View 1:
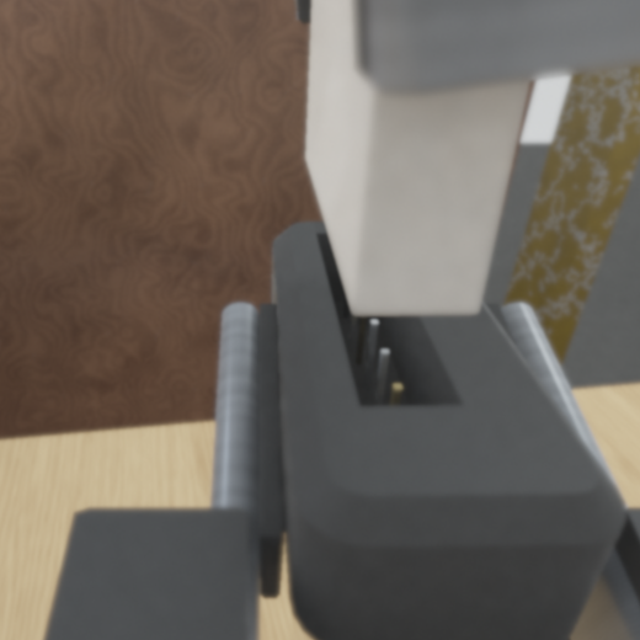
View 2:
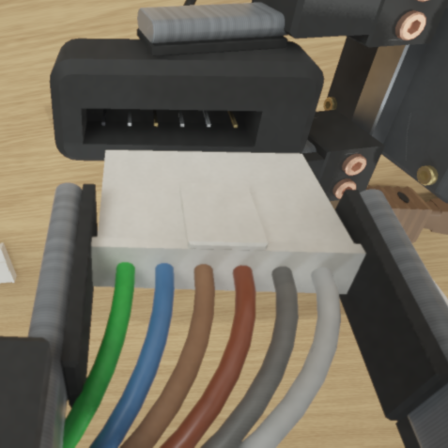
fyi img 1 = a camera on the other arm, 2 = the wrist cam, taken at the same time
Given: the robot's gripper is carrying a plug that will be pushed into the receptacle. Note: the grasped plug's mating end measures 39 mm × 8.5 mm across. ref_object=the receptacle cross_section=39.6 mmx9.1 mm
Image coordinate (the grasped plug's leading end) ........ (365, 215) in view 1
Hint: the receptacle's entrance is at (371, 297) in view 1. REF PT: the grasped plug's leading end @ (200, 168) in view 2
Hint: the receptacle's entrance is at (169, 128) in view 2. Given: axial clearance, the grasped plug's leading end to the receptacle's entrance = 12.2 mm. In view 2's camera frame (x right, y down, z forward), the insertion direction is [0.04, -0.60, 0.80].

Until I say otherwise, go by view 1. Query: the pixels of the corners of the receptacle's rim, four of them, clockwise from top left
(315, 233), (377, 232), (463, 405), (359, 406)
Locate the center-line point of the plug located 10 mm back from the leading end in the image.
(376, 107)
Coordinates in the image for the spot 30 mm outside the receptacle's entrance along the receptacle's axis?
(403, 3)
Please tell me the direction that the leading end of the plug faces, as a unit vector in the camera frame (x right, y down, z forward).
[0.00, 0.86, 0.51]
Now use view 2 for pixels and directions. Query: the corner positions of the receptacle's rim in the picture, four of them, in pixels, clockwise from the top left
(81, 108), (262, 111), (254, 147), (82, 143)
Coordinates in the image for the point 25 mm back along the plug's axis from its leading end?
(219, 255)
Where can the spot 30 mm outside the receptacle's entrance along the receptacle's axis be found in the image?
(181, 212)
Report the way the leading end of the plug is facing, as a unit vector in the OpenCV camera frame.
[0.04, -0.60, 0.80]
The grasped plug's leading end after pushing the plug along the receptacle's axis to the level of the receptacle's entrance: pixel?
(193, 139)
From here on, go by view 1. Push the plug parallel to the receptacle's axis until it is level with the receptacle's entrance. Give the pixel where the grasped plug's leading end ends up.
(355, 323)
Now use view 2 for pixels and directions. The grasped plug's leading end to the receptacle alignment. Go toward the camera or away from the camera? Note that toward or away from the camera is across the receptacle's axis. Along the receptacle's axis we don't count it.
toward
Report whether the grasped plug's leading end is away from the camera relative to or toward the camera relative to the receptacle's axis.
away
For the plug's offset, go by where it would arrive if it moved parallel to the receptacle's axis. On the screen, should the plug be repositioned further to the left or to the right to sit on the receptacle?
It should be repositioned further to the left.
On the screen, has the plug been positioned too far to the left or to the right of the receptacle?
It has been positioned too far to the right.
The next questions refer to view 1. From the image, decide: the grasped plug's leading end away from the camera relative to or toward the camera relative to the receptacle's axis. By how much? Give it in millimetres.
toward, 6.2 mm
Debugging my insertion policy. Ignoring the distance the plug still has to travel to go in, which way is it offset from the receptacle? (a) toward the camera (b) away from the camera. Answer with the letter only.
a
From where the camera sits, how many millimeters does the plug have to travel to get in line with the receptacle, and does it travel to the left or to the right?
1.4 mm, to the right
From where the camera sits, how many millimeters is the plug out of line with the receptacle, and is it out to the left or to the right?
1.4 mm, to the left
